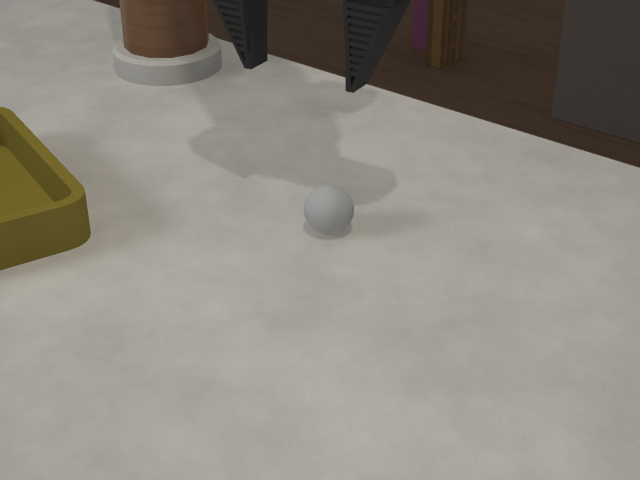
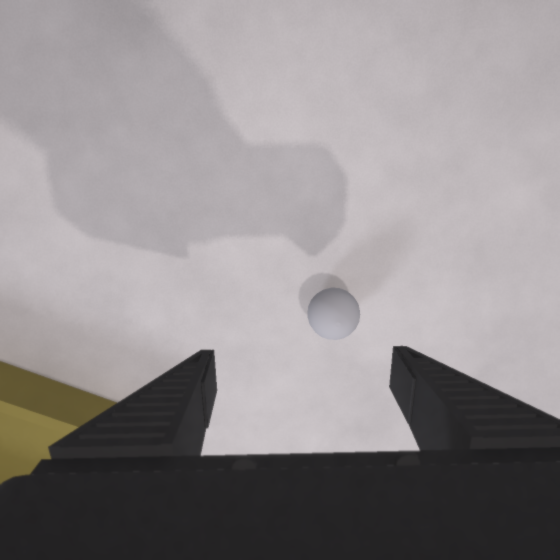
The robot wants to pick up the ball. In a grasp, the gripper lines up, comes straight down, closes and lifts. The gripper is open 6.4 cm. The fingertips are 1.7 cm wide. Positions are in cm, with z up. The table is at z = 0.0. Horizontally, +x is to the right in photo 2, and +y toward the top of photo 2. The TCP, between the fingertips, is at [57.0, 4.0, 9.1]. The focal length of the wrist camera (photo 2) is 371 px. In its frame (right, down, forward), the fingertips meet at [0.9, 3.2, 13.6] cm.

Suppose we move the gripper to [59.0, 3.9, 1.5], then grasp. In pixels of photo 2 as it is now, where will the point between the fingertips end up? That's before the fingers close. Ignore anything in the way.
[327, 297]

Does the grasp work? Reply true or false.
true
